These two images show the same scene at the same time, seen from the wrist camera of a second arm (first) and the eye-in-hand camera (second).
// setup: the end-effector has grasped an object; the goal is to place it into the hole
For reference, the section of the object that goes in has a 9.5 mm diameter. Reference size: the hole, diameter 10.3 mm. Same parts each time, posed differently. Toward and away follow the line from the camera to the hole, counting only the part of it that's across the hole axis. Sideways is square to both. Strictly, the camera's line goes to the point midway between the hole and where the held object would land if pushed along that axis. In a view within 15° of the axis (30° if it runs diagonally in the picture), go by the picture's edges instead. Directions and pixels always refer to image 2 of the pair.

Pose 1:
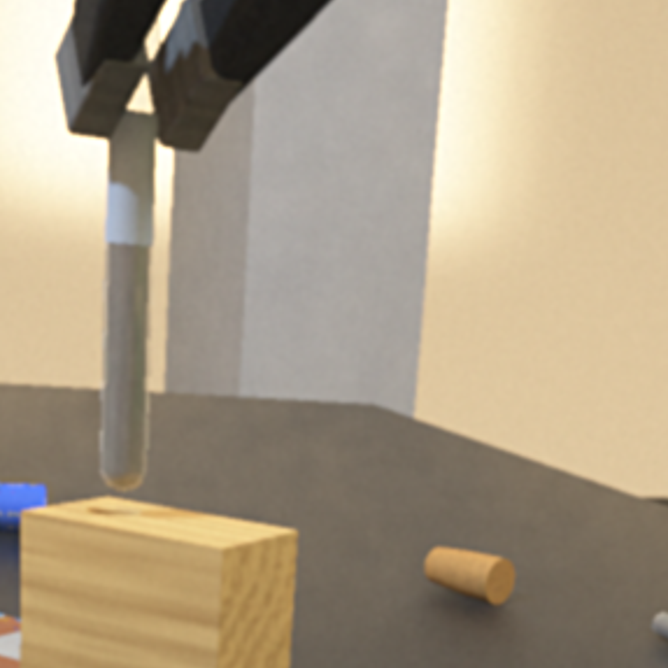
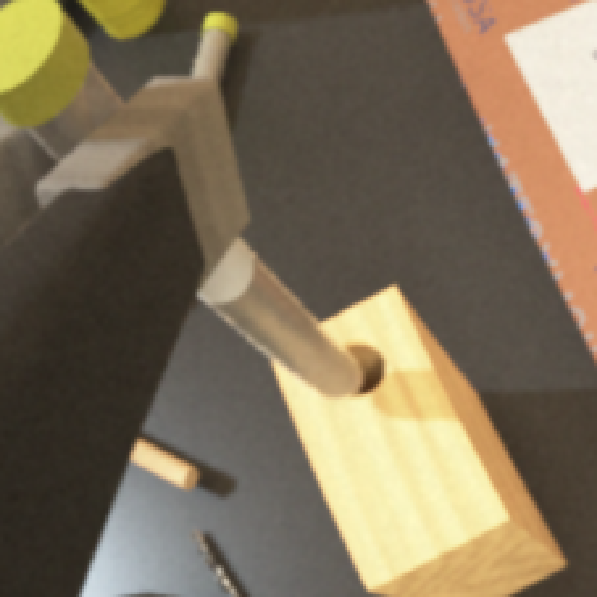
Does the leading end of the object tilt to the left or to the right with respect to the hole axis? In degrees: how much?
0 degrees
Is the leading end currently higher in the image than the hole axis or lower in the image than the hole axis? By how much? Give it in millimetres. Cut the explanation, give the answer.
lower, 5 mm
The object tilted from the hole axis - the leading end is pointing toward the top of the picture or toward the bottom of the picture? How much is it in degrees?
0 degrees

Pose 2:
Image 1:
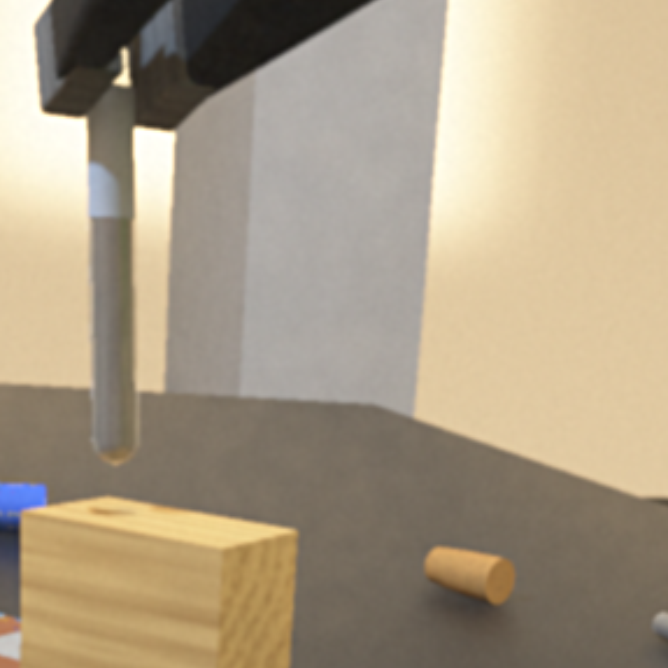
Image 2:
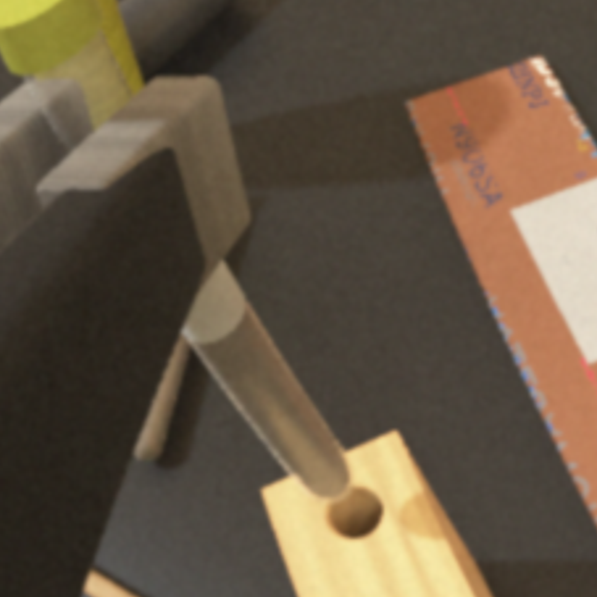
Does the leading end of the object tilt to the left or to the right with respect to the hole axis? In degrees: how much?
right, 2 degrees
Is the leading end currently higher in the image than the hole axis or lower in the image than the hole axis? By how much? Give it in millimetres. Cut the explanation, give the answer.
0 mm
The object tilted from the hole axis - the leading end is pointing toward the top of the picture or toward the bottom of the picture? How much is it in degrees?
down, 2 degrees

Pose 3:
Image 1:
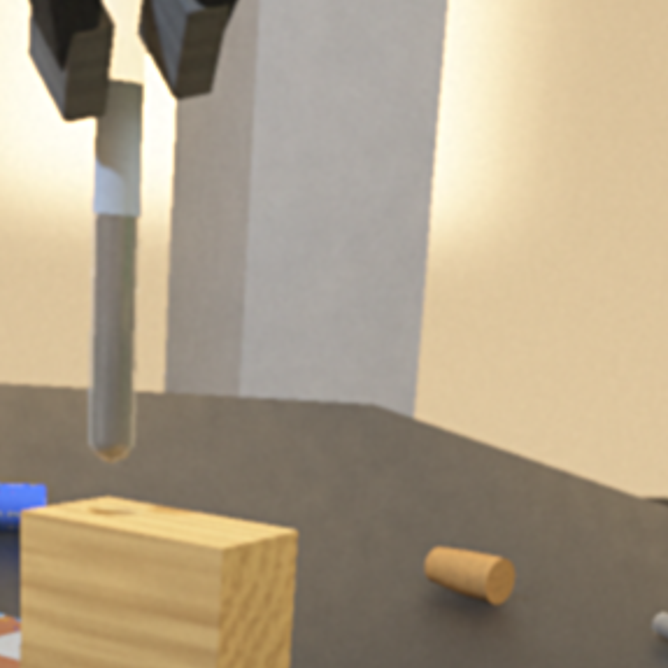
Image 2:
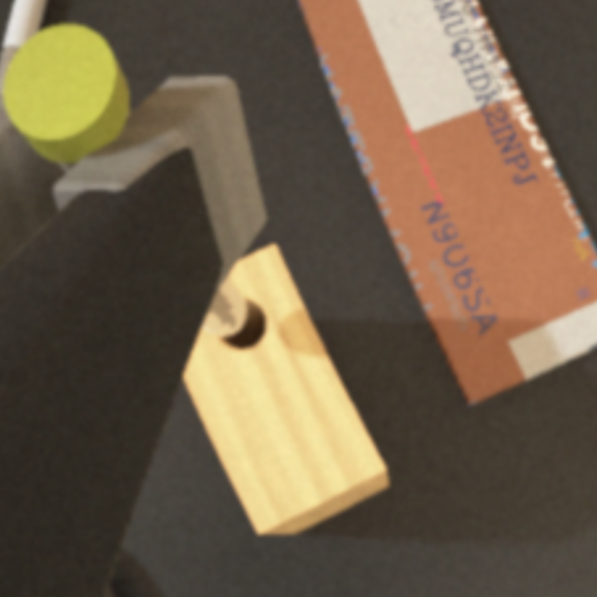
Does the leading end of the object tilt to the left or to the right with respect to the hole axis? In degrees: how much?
0 degrees
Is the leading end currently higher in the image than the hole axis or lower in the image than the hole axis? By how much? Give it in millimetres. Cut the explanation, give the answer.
lower, 1 mm
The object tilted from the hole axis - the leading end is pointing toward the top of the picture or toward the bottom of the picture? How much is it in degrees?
up, 1 degree

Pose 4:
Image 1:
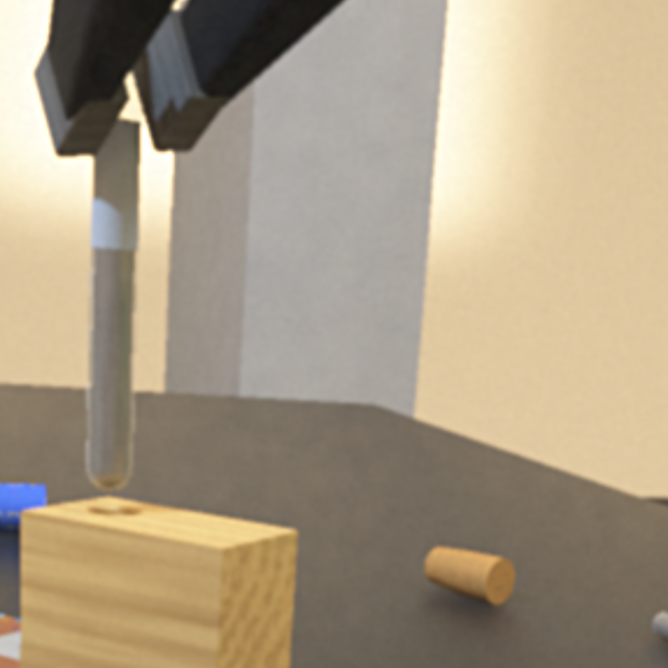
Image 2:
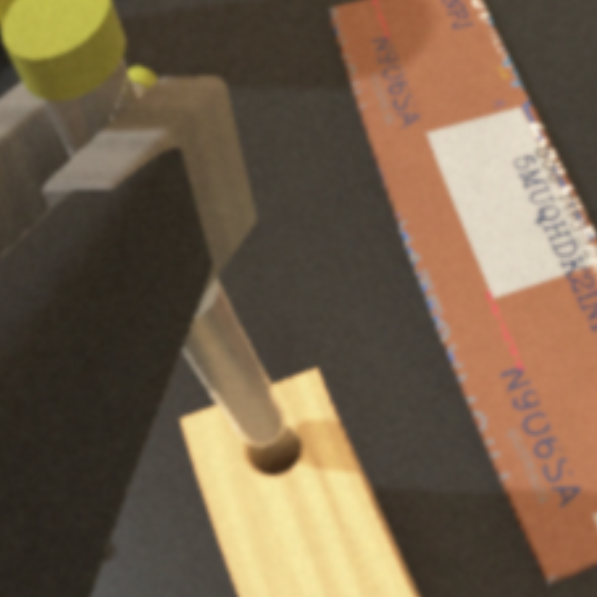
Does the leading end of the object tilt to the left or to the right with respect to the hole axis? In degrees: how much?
0 degrees
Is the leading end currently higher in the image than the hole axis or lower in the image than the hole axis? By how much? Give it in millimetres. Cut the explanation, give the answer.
higher, 2 mm
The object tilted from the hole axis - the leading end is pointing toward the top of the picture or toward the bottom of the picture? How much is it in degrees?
0 degrees

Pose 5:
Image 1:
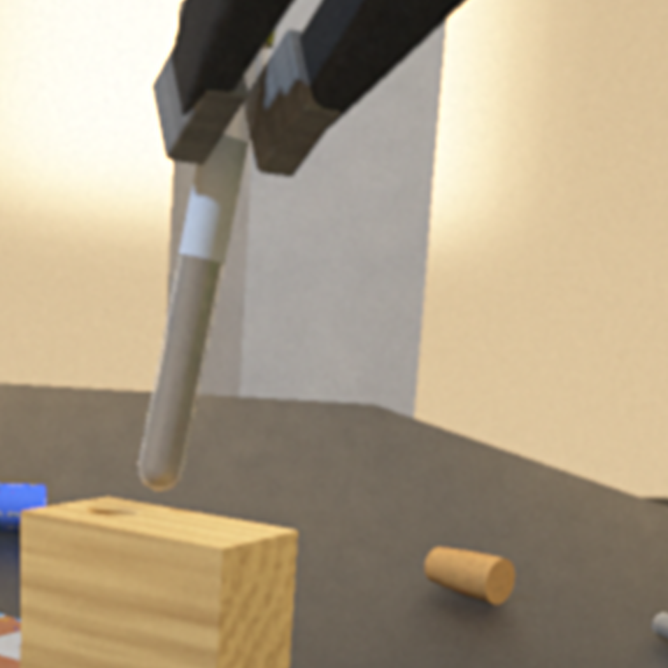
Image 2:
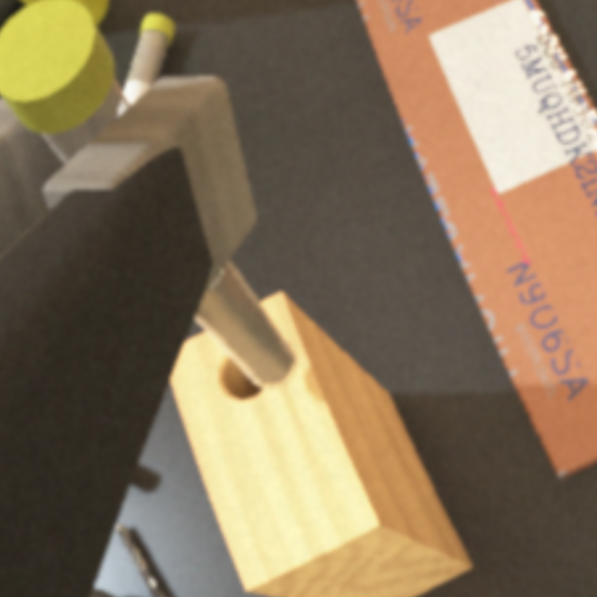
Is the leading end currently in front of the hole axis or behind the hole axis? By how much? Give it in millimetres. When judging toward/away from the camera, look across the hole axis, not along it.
in front, 8 mm
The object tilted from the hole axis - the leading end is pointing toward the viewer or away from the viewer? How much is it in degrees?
away, 9 degrees

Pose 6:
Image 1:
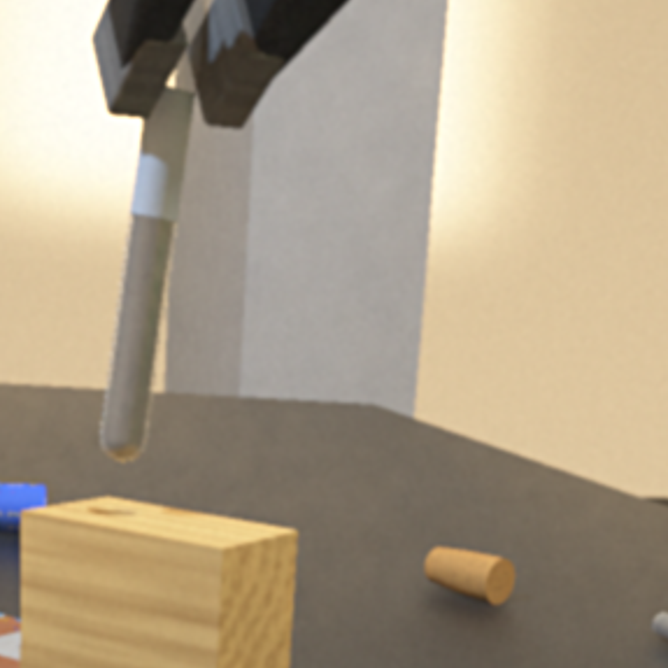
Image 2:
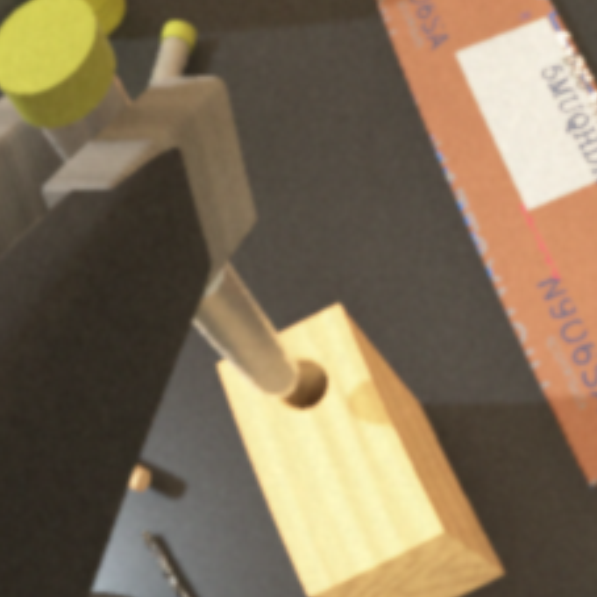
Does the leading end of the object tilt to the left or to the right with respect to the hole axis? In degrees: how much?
left, 7 degrees
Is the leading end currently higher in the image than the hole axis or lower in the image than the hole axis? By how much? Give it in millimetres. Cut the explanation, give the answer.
lower, 3 mm
